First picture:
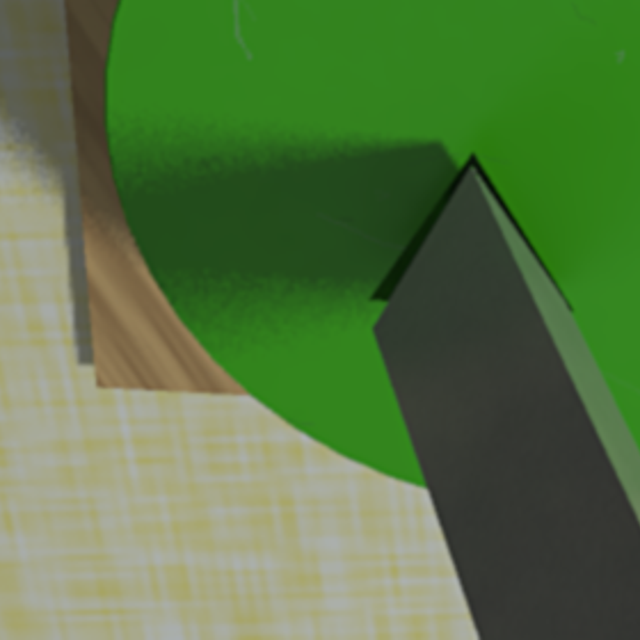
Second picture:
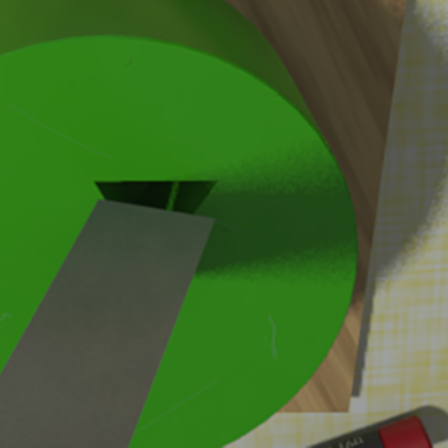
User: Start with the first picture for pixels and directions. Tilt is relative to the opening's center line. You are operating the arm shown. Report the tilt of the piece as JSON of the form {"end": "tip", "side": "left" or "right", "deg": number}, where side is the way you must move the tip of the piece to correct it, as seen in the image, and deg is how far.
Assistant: {"end": "tip", "side": "right", "deg": 19}

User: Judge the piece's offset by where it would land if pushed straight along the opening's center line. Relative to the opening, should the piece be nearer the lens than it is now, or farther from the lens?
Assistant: Farther
